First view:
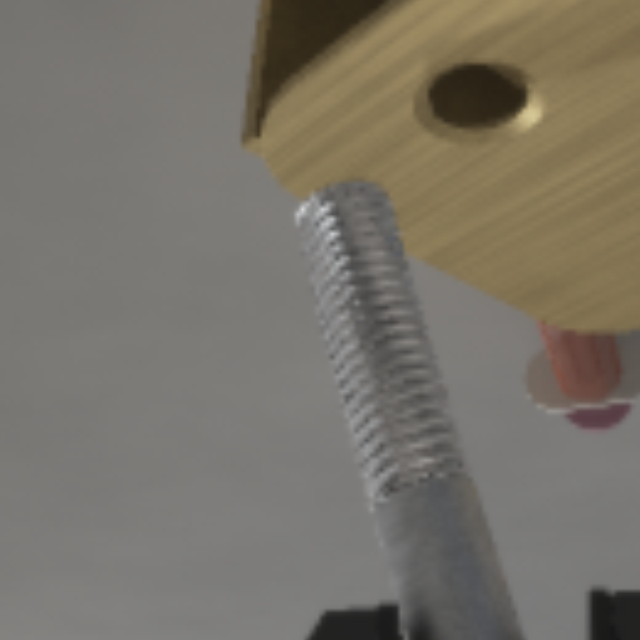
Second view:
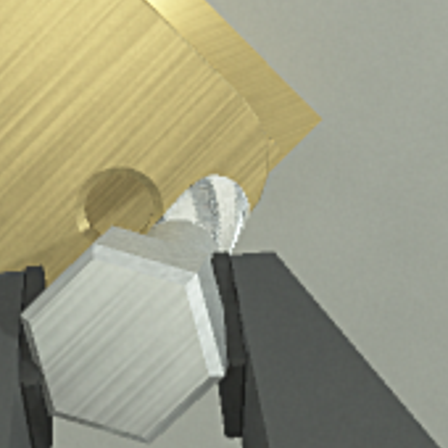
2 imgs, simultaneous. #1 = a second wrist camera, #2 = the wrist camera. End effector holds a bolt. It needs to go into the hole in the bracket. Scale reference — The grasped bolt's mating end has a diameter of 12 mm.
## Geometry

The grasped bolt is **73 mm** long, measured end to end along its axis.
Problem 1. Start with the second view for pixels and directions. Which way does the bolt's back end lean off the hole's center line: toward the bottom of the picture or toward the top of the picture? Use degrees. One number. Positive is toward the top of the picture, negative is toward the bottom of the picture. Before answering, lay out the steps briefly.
Leading end at (215, 207)
50 mm back along its center line: (162, 285)
If it were straight, that would be at (258, 309)
The difference has a component of 24.8 px toward the top of the picture
At about 7.67 px/mm, that's 24.8 / 7.67 = 3.2 mm
Its back end leans asin(3.2 / 50) = 4° that way, so its leading end points toward the bottom of the picture
Answer: 4

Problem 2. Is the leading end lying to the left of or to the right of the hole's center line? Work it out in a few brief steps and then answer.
Leading end at (215, 207), hole at (119, 209)
Gap along the axis ≈ 12.9 mm
Pushed straight in, it lands at (208, 190)
Its miss has a component of 89.8 px to the right
Scale that way ≈ 5.36 px/mm
Offset = 89.8 / 5.36 = 16.8 mm
Answer: Right

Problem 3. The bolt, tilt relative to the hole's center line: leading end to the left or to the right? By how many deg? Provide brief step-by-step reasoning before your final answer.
Leading end at (215, 207)
50 mm back along its center line: (162, 285)
If it were straight, that would be at (258, 309)
The difference has a component of 94.7 px to the left
At about 8.04 px/mm, that's 94.7 / 8.04 = 11.8 mm
Its back end leans asin(11.8 / 50) = 14° that way, so its leading end points to the right
Answer: Right, 14°

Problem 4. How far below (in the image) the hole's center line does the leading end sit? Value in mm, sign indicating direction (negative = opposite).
-3.0
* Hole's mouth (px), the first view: (478, 105)
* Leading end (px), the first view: (342, 207)
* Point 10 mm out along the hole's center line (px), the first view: (480, 167)
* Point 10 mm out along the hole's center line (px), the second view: (119, 224)
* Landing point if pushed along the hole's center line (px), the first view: (346, 125)
